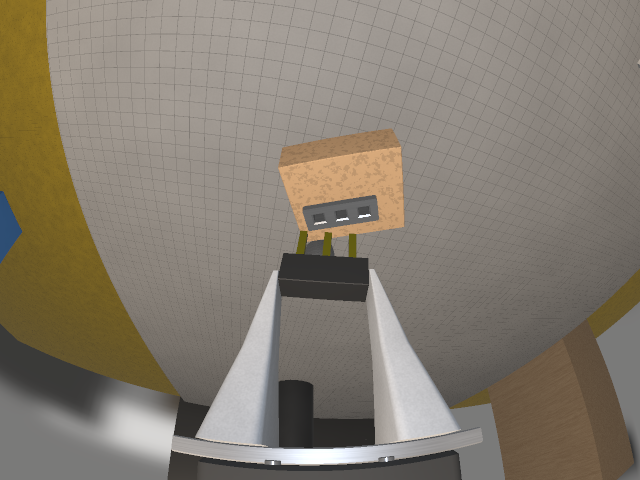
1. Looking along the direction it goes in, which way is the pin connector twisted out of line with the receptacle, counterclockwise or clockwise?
It's twisted 12° clockwise out of line.

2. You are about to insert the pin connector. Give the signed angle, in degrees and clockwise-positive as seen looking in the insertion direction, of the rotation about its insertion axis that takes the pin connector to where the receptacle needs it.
-12°

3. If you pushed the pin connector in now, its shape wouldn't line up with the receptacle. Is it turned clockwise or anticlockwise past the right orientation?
It's turned clockwise past it.

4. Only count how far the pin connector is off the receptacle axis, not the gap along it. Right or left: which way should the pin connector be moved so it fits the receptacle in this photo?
right

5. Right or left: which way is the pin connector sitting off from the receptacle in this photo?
left

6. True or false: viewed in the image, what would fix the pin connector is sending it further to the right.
True

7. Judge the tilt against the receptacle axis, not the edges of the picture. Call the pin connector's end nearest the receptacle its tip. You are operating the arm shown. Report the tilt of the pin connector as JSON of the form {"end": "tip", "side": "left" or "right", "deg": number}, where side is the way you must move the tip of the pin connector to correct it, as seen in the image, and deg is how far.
{"end": "tip", "side": "left", "deg": 5}

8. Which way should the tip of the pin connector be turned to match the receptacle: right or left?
Left

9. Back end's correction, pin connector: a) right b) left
a
